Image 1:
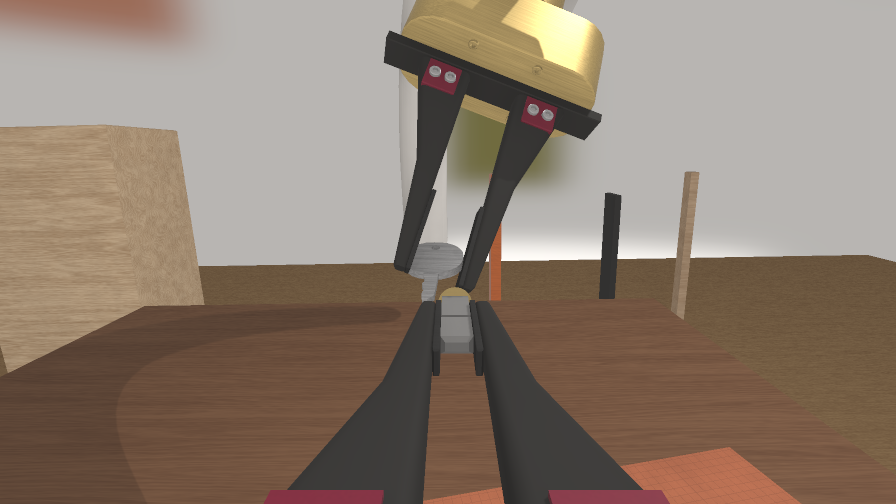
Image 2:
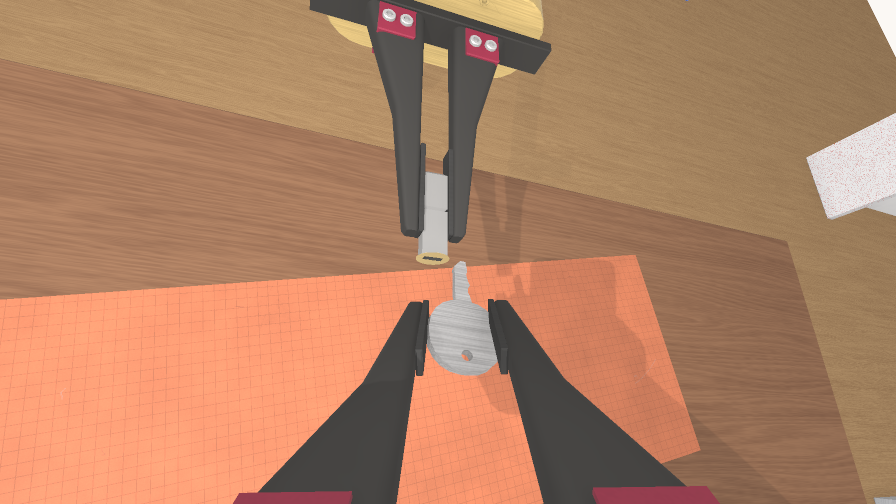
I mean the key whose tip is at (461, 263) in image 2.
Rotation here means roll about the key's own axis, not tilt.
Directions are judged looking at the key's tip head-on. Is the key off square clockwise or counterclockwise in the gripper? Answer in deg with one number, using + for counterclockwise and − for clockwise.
20

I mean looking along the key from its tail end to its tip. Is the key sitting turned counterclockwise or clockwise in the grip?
Clockwise

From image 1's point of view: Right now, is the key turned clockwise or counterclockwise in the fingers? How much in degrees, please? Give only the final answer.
Counterclockwise, 20°

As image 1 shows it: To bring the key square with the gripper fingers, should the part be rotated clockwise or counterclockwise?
Clockwise
